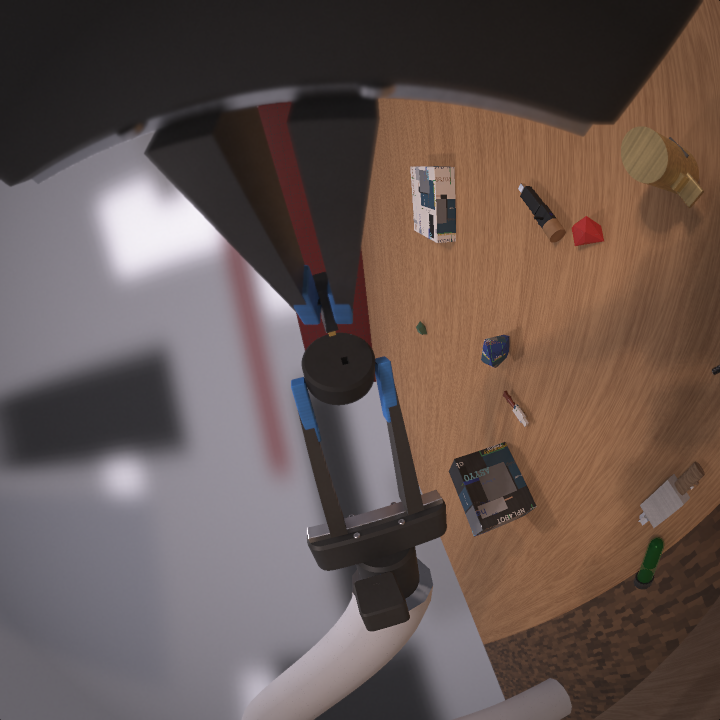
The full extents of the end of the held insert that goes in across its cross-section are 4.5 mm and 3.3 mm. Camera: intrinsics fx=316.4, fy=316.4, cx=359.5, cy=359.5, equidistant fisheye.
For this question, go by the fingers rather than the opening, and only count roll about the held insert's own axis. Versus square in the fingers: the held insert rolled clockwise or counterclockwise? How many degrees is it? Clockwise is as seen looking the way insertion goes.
Unclear from this view: probably between 1 deg clockwise and 35 deg counterclockwise. I'd look again from closer, or from another side.
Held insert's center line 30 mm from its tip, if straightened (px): (326, 286)
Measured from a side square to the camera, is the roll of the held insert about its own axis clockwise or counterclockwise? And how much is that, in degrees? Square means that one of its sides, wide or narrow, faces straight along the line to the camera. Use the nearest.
Hard to tell from this view: somewhere between 25 deg clockwise and 11 deg counterclockwise. A closer look or another angle would help.
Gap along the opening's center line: 20.5 mm
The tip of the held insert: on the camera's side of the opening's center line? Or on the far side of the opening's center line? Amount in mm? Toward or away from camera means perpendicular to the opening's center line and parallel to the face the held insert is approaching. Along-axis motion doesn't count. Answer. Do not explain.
Far side, 3.1 mm
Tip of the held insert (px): (331, 332)
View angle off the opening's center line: 37 deg
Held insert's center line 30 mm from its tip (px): (323, 291)
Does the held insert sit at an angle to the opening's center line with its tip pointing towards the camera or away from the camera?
Away
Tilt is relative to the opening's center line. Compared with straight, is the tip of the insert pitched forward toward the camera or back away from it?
The tip is pitched back away from the camera.
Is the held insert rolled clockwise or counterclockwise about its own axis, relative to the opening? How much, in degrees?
Hard to tell from this view: somewhere between 13 deg clockwise and 23 deg counterclockwise. I'd look again from closer, or from another side.
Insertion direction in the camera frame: [0.01, 0.60, 0.80]
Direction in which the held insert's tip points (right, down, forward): [0.04, 0.51, 0.86]
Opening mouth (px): (345, 360)
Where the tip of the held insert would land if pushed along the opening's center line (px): (334, 357)
